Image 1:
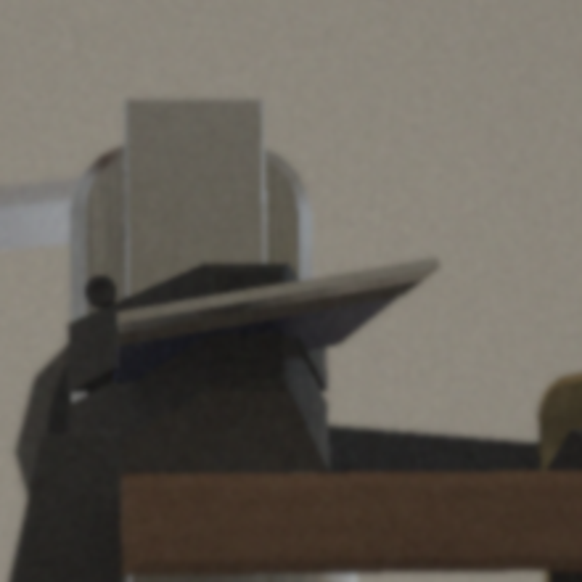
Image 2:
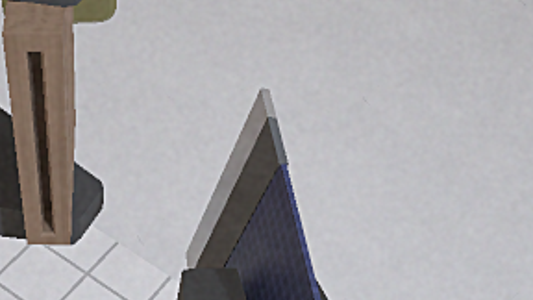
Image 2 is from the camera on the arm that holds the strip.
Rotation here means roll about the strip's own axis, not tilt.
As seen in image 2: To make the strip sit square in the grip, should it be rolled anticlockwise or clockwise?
anticlockwise

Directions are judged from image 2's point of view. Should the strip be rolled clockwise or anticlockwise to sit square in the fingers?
anticlockwise

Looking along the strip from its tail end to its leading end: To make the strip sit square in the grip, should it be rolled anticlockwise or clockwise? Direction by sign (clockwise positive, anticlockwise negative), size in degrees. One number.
-9.6
